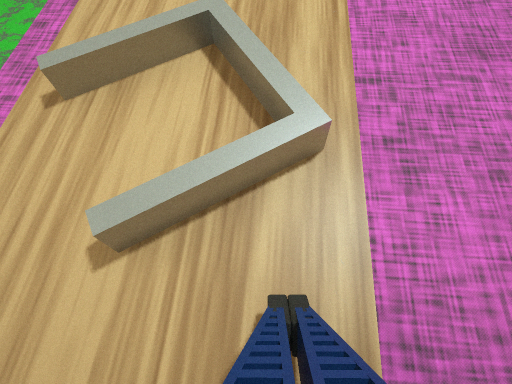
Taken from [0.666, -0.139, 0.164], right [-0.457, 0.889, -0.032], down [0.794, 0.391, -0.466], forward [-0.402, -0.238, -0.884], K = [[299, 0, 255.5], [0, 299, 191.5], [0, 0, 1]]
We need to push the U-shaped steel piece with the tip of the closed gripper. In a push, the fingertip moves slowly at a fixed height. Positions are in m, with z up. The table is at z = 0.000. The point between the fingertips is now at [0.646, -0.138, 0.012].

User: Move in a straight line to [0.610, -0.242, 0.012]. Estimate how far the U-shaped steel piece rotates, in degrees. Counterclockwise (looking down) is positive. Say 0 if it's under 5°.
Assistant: -15

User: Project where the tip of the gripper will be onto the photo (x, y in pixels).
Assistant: [155, 169]
